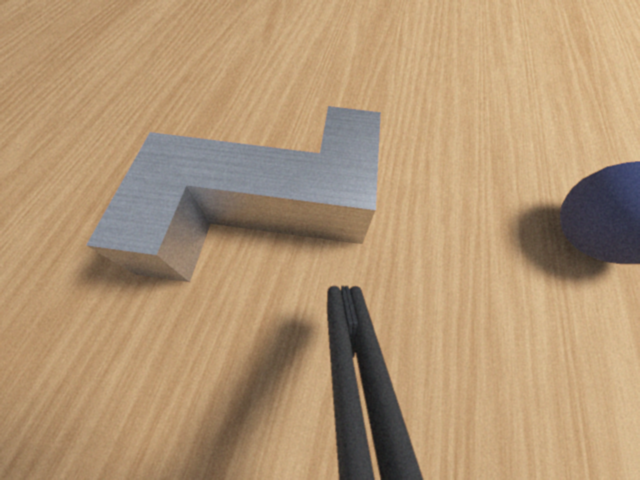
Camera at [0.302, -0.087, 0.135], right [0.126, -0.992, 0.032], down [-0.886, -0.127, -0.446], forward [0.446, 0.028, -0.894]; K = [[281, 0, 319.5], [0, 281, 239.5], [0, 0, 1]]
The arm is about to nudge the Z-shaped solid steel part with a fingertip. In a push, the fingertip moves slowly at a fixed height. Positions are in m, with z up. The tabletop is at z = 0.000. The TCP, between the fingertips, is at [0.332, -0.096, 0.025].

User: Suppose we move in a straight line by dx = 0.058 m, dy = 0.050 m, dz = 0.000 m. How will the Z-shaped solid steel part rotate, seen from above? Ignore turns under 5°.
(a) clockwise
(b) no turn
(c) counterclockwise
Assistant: c

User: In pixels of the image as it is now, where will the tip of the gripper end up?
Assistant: [253, 171]

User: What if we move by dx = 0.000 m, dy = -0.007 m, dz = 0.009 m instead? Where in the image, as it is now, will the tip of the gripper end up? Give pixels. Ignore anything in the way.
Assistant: [365, 295]
